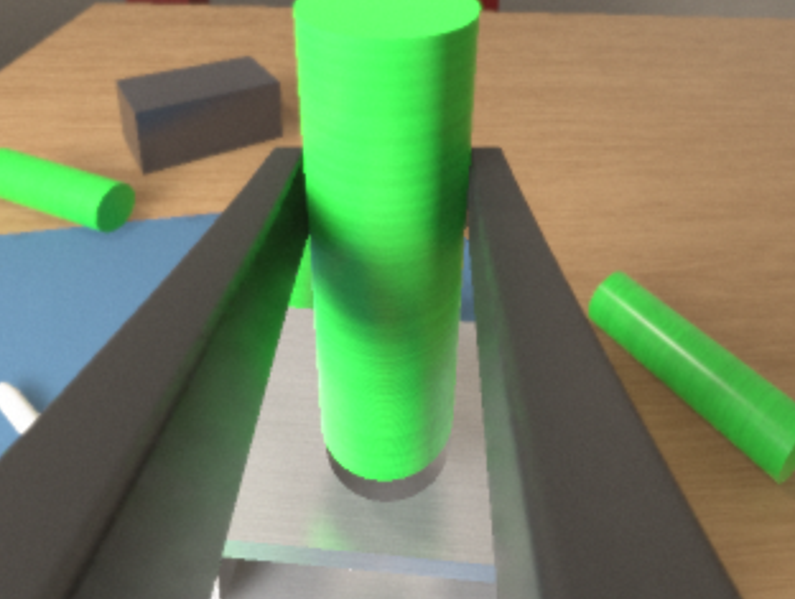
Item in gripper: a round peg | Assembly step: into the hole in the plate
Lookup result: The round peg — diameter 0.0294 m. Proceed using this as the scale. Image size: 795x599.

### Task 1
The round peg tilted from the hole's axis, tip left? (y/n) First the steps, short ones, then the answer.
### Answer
Tip at (387, 410)
50 mm back along its center line: (387, 233)
If it were straight, that would be at (395, 226)
The difference has a component of 7.5 px left
At about 5.2 px/mm, that's 7.5 / 5.2 = 1.4 mm
Its top leans asin(1.4 / 50) = 2° that way, so its tip points right
So: no
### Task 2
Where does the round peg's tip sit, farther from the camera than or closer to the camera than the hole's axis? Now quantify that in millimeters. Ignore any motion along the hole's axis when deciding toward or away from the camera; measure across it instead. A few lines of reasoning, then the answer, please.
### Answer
Tip at (387, 410), hole at (388, 436)
Gap along the axis ≈ 14.7 mm
Pushed straight in, it lands at (385, 456)
Its miss has a component of 20.0 px closer to the camera
Scale that way ≈ 4.13 px/mm
Offset = 20.0 / 4.13 = 4.8 mm
So: closer, 4.8 mm
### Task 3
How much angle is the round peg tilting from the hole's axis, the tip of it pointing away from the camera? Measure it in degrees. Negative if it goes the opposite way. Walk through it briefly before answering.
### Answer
If it were straight, the round peg would be seen about 38° from end-on
It's seen about 35° from end-on
Its top leans 38 - 35 = 3° closer to the camera, so its tip points farther from the camera
So: 3
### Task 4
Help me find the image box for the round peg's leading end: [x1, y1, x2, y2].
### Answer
[321, 354, 452, 479]
